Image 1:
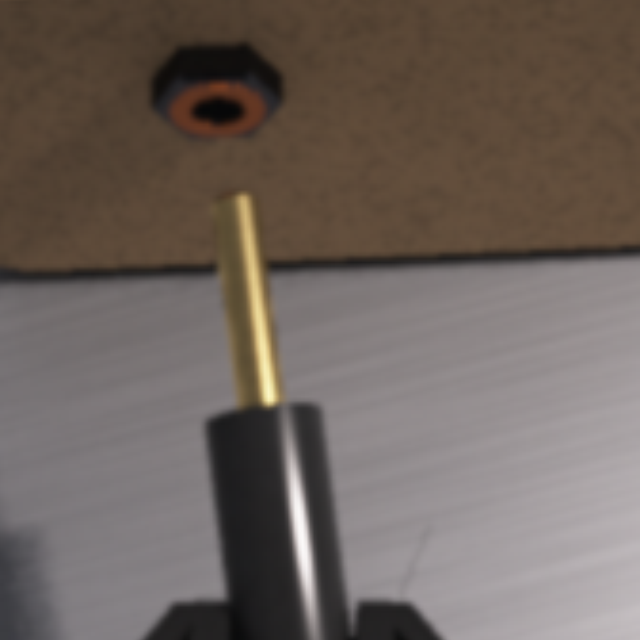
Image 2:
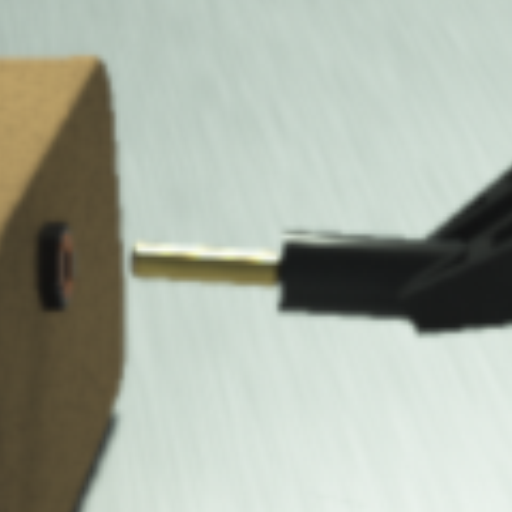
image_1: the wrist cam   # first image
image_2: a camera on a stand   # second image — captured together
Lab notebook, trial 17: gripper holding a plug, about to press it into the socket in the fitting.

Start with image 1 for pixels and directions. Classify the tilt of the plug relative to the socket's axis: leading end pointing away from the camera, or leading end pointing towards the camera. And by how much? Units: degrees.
towards, 6°
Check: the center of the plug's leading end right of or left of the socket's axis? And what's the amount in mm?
right, 1 mm
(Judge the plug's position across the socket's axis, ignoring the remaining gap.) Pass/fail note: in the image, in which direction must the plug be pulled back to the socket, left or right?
Left
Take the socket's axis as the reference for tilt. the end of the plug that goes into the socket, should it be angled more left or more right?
right
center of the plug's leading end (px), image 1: (233, 197)
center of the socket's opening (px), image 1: (218, 111)
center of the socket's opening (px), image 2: (67, 266)
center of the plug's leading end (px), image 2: (131, 261)
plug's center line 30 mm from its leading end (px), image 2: (381, 278)
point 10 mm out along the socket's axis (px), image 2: (149, 265)
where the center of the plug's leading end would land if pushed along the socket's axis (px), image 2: (68, 261)
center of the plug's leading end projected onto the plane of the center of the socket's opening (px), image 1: (230, 109)
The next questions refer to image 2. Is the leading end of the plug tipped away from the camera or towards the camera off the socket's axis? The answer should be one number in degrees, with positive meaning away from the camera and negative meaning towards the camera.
-7
